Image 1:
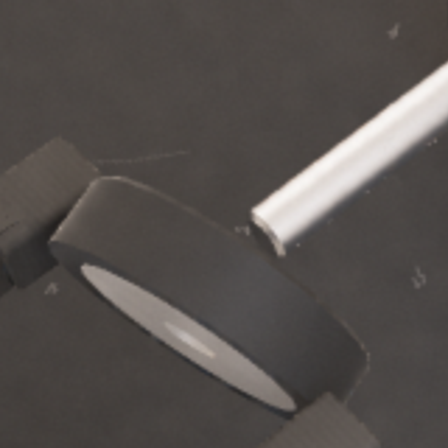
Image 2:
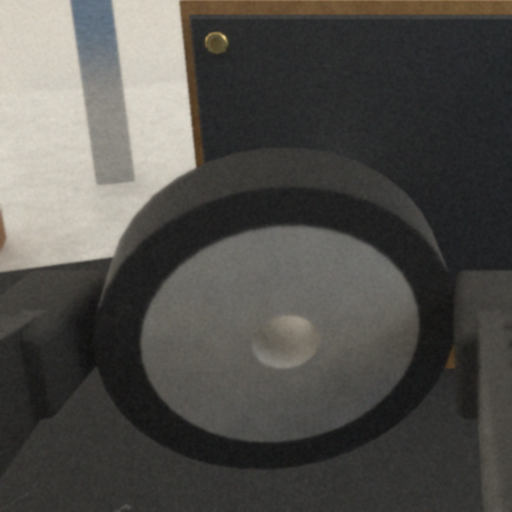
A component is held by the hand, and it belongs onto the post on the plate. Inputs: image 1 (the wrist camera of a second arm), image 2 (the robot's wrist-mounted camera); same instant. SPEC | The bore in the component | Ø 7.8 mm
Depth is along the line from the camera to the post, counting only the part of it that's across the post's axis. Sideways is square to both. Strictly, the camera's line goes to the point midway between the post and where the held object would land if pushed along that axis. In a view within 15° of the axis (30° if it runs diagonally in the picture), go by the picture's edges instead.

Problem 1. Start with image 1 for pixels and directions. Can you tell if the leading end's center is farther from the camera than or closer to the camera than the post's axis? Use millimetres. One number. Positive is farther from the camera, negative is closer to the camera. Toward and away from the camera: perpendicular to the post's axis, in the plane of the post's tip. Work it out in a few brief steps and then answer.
Image 1: leading end at (236, 273), post at (262, 237)
Image 2: leading end at (282, 289), post at (265, 293)
Let g be the gap along the axis, d the offset away from image 1's camera, and s the offset downward in image 1
s ≈ 1.6 mm
In image 1 it looks 5.4 mm out along the axis: 0.96 g + 0.27 d = 5.4
In image 2 it looks -1.4 mm out along the axis: 0.48 g + 0.88 d + 0.02 s = -1.4
Solving: g = 7.2 mm, d = -5.5 mm
So: -5.5
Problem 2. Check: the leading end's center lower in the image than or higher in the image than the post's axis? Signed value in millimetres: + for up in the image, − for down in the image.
-1.6
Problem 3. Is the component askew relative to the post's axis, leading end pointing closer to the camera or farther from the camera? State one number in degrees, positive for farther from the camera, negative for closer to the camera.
-3
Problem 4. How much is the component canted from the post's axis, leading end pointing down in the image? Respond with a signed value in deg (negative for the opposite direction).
-17
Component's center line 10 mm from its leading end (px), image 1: (191, 337)
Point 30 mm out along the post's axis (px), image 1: (79, 377)
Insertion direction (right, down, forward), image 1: [0.71, -0.62, 0.33]
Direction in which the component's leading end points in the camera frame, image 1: [0.52, -0.83, 0.22]
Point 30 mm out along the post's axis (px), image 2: (196, 423)
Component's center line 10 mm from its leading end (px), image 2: (285, 339)
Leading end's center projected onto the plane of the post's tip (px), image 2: (293, 267)
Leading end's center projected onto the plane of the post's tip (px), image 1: (279, 240)
